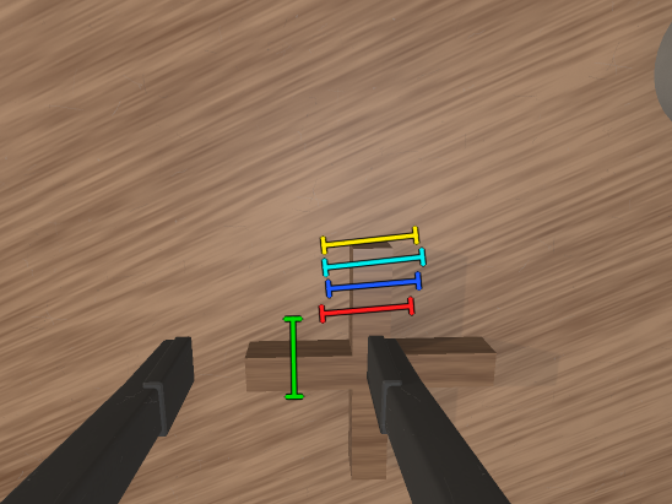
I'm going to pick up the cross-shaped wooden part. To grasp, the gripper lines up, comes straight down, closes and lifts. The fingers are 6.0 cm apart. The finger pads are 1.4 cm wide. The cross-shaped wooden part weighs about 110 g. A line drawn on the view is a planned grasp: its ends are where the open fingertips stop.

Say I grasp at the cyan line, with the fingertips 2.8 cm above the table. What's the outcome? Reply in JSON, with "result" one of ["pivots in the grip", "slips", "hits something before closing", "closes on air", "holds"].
{"result": "closes on air"}
